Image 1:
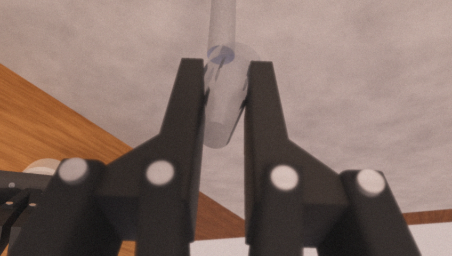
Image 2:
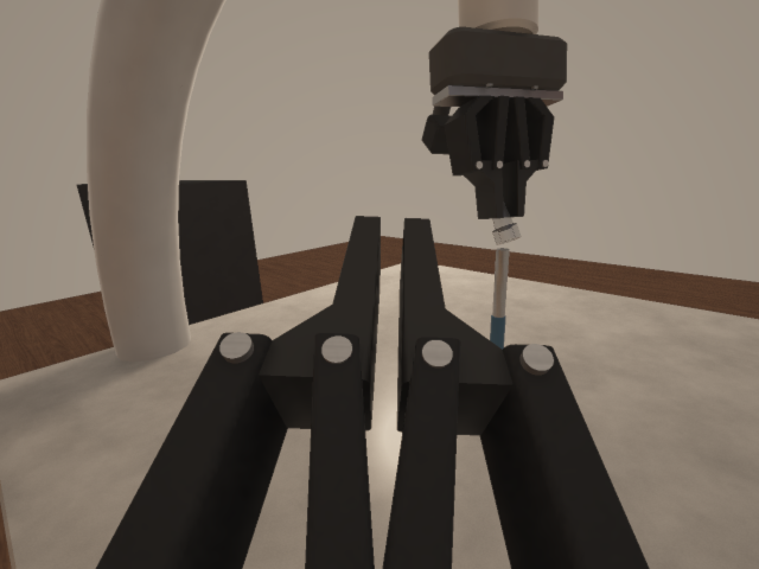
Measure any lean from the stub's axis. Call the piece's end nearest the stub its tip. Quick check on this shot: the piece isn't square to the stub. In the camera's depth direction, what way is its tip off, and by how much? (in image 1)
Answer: Away from the camera, 24.9°
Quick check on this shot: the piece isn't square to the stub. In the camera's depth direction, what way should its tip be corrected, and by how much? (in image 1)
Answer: Toward the camera, 24.9°
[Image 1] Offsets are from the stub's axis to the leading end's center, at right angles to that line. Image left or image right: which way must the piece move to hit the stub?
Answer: Image left
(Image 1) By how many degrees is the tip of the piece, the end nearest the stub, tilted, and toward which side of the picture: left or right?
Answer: 7.5° to the right
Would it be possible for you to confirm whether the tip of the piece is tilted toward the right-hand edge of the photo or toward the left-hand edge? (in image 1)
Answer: It is tilted toward the right-hand edge.
